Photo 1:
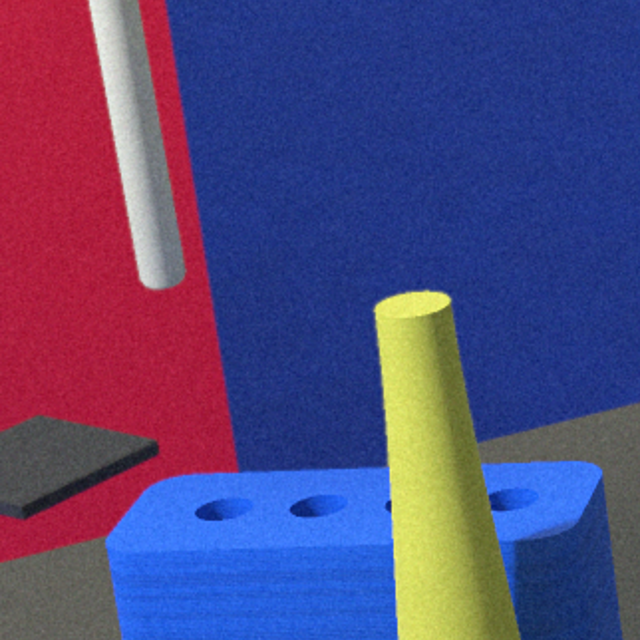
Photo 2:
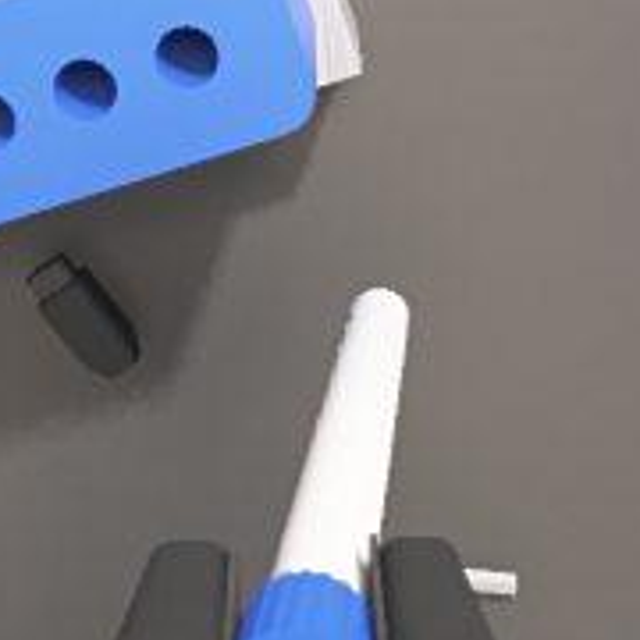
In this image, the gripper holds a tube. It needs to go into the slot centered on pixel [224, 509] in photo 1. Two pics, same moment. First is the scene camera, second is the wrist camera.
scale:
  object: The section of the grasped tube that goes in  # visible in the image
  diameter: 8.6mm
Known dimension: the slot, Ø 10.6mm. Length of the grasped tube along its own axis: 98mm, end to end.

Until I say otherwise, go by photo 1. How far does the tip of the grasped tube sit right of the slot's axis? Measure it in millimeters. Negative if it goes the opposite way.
-4.3
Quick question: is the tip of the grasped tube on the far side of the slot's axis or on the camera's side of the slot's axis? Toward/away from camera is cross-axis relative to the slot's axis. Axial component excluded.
far side
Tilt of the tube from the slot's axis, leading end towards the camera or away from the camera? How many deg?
away, 11 degrees
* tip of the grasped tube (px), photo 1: [163, 278]
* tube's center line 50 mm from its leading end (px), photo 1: [121, 43]
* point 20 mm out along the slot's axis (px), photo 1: [208, 407]
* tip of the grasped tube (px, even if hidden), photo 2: [379, 316]
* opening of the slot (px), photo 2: [187, 57]
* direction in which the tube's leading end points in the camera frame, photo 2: [0.11, -0.12, 0.99]
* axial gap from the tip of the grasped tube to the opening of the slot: 31.4 mm
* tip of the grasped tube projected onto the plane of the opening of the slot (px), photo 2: [372, 235]
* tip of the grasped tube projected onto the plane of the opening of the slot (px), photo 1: [188, 431]
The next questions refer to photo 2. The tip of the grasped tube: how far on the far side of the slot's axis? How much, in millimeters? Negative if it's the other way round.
27.8
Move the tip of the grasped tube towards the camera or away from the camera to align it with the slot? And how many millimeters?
towards, 27.8 mm
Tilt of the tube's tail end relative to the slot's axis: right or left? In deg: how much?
left, 7 degrees
